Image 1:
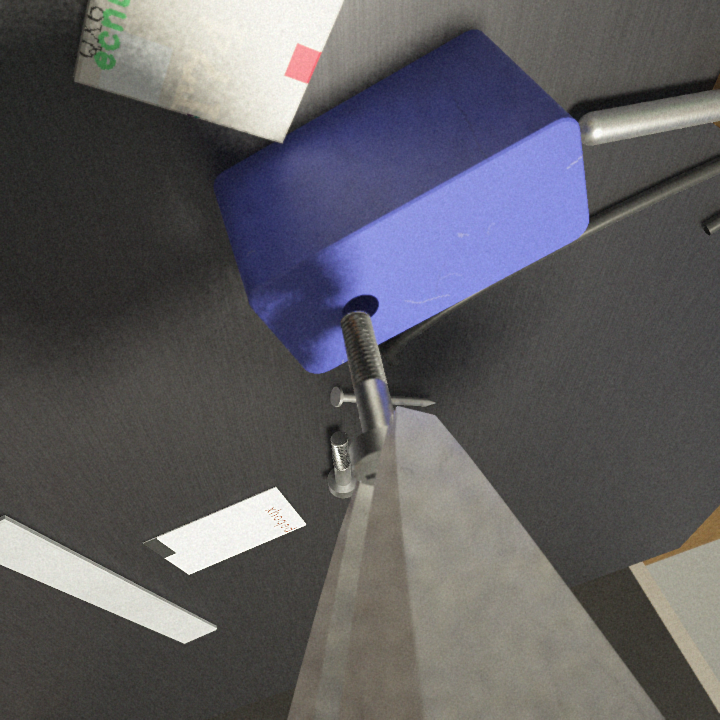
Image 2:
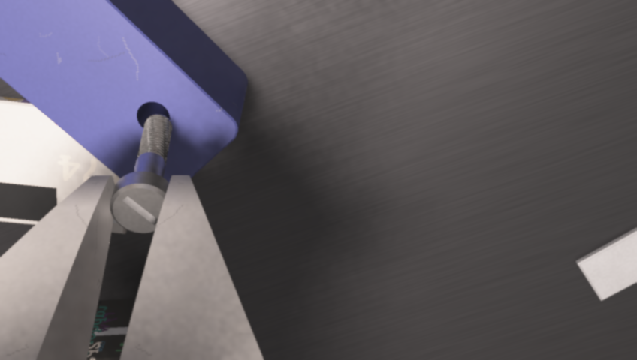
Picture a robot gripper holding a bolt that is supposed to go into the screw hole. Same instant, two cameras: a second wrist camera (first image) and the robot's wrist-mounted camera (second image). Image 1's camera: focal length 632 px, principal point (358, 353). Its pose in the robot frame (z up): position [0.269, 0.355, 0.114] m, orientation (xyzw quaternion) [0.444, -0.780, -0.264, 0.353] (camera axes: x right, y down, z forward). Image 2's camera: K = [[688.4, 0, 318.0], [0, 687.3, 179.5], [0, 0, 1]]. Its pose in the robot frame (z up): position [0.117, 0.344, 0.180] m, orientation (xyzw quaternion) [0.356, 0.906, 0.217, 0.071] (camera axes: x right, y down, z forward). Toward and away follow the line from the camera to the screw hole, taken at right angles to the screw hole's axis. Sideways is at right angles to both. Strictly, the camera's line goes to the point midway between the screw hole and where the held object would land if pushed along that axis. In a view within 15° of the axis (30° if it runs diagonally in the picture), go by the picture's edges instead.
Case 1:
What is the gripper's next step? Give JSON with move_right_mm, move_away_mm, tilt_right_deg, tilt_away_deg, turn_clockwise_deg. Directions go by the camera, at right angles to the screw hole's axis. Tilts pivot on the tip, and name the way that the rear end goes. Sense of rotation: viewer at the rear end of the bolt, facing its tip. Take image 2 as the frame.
{"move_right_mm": -1.8, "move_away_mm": -0.4, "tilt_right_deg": -7, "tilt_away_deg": -5, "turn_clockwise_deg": 0}
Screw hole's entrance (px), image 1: (360, 308)
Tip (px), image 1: (355, 321)
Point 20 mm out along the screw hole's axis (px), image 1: (398, 389)
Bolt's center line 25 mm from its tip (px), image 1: (381, 433)
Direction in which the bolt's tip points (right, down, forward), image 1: [-0.17, -0.76, 0.62]
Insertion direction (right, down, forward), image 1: [-0.32, -0.73, 0.61]
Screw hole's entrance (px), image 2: (153, 117)
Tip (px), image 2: (158, 125)
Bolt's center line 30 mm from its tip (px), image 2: (142, 205)
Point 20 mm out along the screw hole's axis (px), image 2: (134, 153)
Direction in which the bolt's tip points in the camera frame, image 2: [-0.09, -0.56, 0.82]
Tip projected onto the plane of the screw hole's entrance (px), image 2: (160, 122)
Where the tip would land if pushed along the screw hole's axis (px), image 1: (352, 314)
